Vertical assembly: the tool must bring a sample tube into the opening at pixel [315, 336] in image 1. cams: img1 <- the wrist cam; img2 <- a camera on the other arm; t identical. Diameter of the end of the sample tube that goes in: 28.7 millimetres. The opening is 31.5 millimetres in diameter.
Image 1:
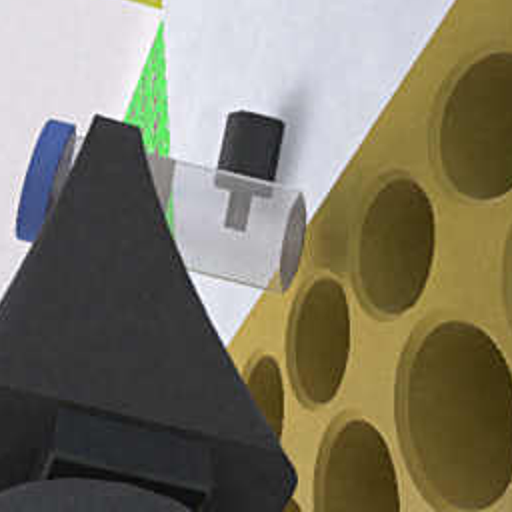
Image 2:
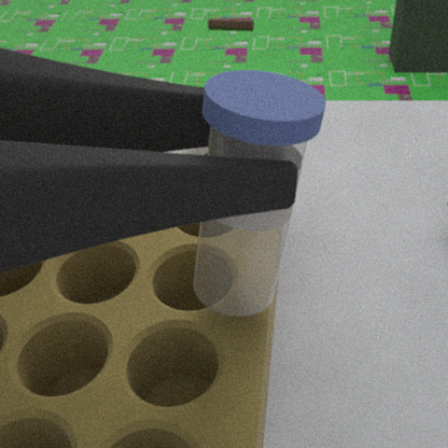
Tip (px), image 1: [292, 241]
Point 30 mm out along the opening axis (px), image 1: [210, 313]
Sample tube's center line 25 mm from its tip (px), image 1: [205, 219]
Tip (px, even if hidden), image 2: [233, 289]
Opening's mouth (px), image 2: [192, 275]
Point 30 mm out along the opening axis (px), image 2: [183, 218]
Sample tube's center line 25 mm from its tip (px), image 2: [242, 233]
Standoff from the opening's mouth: 9.3 mm
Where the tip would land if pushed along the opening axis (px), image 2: [234, 306]
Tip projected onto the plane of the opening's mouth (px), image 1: [323, 248]
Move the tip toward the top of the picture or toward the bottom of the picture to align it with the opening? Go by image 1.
Down
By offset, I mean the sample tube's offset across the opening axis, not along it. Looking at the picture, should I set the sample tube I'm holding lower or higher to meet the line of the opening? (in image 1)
lower
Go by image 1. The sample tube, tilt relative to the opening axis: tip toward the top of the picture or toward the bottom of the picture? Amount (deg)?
1° down
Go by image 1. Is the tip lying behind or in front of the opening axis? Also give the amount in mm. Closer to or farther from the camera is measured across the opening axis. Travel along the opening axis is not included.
1.9 mm behind
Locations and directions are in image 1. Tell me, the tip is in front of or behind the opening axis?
Behind
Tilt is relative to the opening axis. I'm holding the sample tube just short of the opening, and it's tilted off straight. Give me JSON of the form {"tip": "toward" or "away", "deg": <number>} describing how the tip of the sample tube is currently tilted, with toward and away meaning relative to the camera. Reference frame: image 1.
{"tip": "toward", "deg": 12}
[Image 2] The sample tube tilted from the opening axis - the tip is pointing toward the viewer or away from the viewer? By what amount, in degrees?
6° toward
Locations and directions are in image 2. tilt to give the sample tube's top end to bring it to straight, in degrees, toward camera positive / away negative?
+6°
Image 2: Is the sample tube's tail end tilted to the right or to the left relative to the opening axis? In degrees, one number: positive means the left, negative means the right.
-10
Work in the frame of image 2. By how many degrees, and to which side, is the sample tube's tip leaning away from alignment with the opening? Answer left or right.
10 degrees, left
